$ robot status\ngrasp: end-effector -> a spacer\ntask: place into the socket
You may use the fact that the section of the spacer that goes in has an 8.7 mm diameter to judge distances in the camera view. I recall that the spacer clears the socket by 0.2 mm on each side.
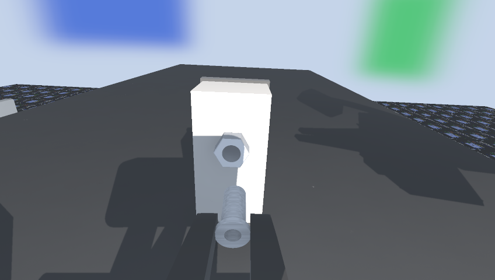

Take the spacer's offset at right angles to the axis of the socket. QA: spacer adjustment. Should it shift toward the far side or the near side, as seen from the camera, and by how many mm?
Near side, 5.1 mm
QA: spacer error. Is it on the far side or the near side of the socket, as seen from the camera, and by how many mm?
Far side, 5.1 mm
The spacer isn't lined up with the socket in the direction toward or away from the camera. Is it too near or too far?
Too far
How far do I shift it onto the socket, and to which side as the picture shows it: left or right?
3.7 mm to the left
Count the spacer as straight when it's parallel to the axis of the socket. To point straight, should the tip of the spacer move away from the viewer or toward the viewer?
away
